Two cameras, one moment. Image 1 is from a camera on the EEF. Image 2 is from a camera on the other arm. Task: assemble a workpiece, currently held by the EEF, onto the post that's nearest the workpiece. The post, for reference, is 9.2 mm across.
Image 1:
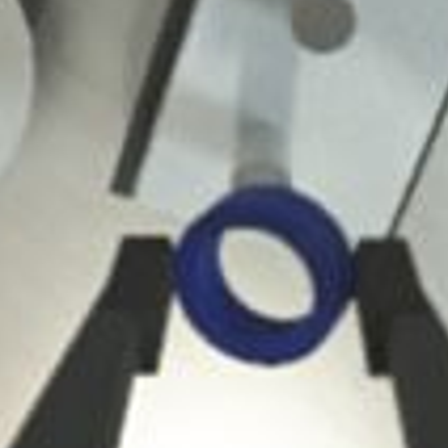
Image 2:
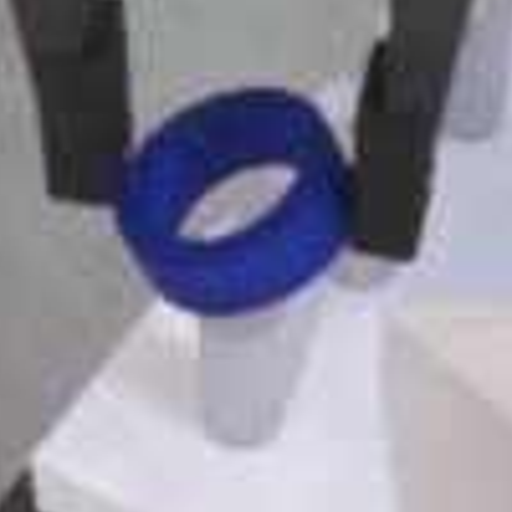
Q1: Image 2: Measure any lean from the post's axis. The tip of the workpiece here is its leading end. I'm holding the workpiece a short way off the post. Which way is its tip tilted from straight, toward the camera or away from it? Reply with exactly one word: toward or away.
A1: toward
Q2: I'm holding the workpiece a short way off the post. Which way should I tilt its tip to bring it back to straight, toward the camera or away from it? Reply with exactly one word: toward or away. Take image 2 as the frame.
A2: away
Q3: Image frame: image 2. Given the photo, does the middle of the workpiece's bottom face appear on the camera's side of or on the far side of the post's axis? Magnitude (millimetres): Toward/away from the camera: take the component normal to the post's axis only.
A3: 4.2 mm to the camera's side
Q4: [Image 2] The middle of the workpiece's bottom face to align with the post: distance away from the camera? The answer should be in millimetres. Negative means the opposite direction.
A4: 4.2
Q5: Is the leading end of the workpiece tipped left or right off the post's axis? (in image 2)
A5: right
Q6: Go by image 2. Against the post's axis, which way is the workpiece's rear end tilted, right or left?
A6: left
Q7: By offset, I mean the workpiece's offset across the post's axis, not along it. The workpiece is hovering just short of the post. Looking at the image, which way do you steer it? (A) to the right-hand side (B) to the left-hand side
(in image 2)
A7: B
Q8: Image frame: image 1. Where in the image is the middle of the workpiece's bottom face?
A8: [275, 264]
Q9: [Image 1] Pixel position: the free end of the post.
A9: [261, 189]
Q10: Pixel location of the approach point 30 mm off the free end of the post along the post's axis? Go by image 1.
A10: [259, 274]
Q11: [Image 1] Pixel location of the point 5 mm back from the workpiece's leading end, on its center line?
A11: [260, 279]
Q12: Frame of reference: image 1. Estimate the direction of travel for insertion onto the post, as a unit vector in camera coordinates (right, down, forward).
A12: [-0.02, -0.38, 0.92]
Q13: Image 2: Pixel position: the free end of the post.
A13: [241, 305]
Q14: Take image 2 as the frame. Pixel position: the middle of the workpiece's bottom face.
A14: [251, 228]
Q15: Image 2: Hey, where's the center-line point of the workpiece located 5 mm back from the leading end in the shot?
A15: [232, 194]
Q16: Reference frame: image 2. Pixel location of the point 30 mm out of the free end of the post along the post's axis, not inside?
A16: [240, 113]
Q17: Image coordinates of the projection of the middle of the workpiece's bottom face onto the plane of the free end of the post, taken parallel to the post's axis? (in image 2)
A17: [251, 338]
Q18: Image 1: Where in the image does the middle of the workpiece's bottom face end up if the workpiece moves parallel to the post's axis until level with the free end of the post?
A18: [274, 214]
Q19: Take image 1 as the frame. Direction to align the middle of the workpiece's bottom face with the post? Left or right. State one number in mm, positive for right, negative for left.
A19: -1.9
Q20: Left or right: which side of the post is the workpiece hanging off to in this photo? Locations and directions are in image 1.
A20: right
